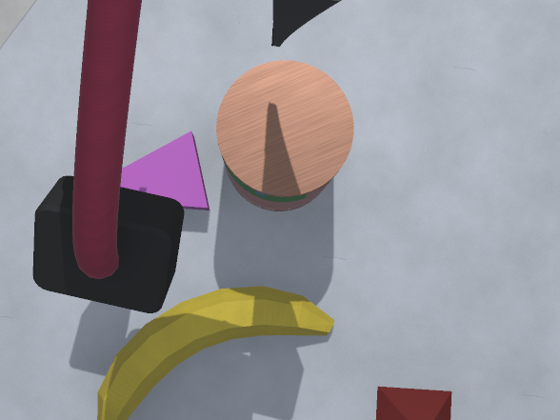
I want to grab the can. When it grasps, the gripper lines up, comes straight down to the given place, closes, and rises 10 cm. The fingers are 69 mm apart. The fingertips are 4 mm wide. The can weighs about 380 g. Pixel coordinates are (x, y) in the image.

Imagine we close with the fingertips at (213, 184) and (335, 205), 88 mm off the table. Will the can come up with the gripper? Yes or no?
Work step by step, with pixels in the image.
Way in: clear.
The fingers overlap it by 22 mm from their tips.
They meet a corner or a slope.
That's too steep for friction to hold.
Answer: No
